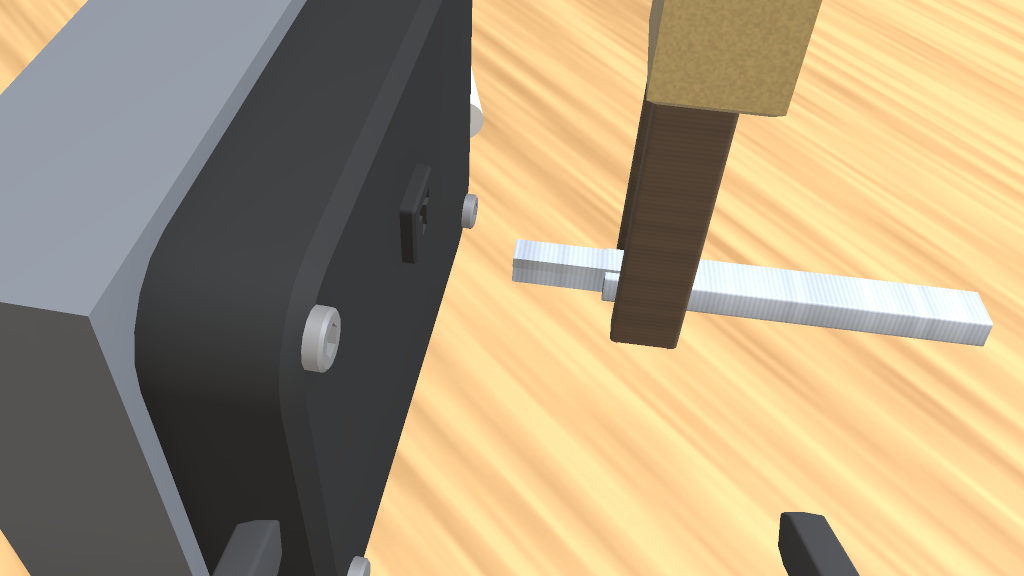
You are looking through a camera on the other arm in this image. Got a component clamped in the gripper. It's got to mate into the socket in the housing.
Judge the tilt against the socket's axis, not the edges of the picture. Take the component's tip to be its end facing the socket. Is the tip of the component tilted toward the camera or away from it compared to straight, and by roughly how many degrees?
Toward the camera, 2°

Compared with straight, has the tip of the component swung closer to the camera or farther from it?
closer

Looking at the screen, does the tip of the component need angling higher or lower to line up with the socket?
Higher

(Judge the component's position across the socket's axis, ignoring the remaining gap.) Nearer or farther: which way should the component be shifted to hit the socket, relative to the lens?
Nearer

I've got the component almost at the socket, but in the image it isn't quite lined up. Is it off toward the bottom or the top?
bottom
